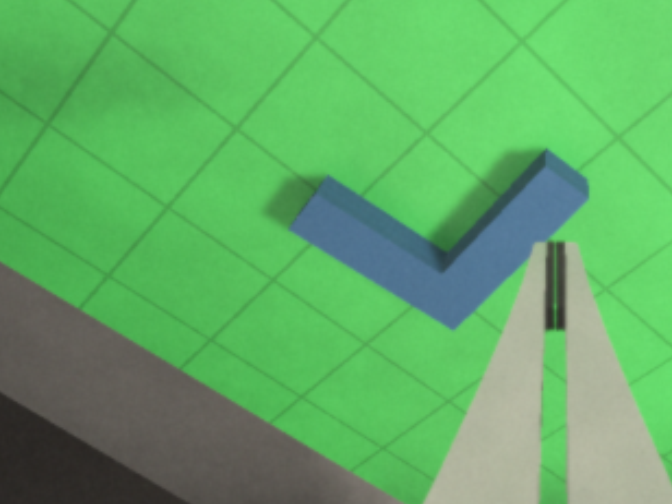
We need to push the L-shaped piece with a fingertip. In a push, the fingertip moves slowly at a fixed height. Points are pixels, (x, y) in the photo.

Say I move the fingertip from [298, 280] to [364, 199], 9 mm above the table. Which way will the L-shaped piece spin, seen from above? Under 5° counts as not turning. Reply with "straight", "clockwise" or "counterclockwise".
clockwise
